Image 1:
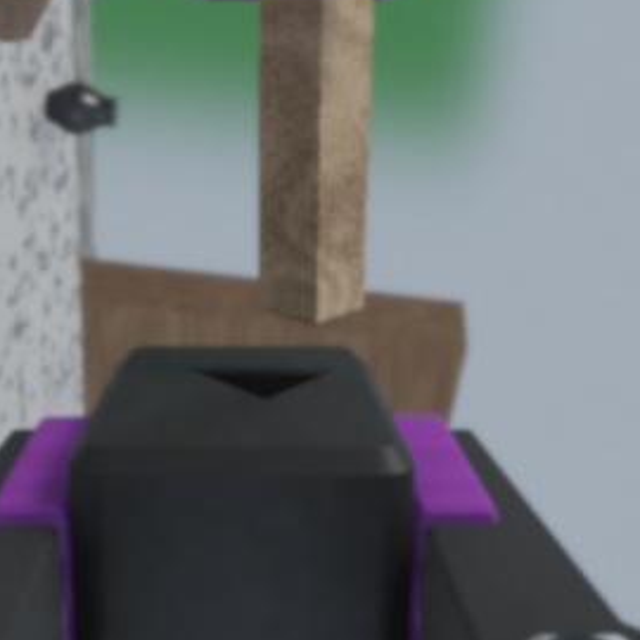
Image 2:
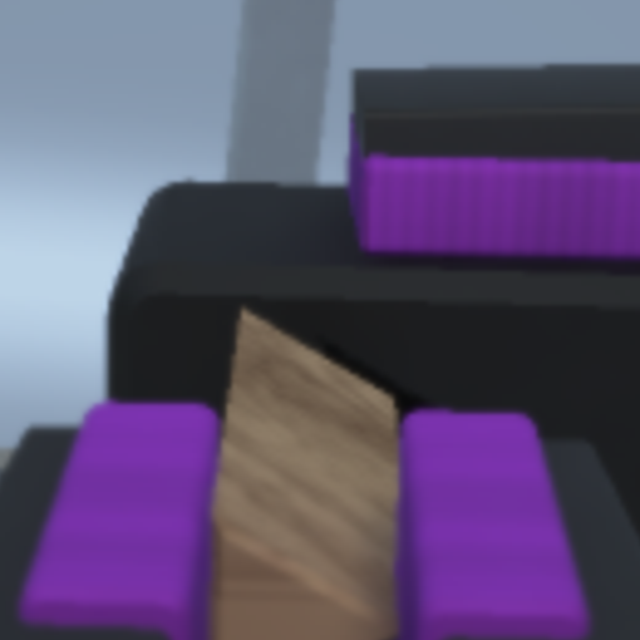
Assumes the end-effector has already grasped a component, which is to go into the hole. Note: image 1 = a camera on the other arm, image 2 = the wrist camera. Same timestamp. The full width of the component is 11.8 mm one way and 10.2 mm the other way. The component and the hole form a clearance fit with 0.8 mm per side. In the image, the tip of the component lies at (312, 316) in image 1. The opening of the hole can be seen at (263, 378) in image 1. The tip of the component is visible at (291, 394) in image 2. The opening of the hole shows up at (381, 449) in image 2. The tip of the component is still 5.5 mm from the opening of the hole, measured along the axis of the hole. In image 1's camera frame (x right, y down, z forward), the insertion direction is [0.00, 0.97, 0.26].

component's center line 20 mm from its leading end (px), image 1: (315, 126)
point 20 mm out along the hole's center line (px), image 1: (264, 183)
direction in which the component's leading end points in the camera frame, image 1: [0.00, 0.97, 0.26]
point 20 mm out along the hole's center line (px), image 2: (388, 548)
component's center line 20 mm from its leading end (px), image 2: (286, 490)
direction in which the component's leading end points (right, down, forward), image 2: [0.01, -0.28, 0.96]
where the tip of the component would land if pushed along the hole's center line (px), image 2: (292, 371)
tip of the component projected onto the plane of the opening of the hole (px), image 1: (311, 365)

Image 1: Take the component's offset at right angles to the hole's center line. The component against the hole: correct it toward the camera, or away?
toward the camera

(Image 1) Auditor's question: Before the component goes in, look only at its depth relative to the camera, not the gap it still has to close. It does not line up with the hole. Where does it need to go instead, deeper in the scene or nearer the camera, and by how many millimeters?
Nearer the camera, 6.5 mm

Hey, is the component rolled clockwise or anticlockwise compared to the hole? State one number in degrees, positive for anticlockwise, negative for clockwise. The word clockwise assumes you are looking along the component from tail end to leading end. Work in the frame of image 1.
0.0

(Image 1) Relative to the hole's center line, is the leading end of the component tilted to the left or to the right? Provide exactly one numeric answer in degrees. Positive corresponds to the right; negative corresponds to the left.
0.0
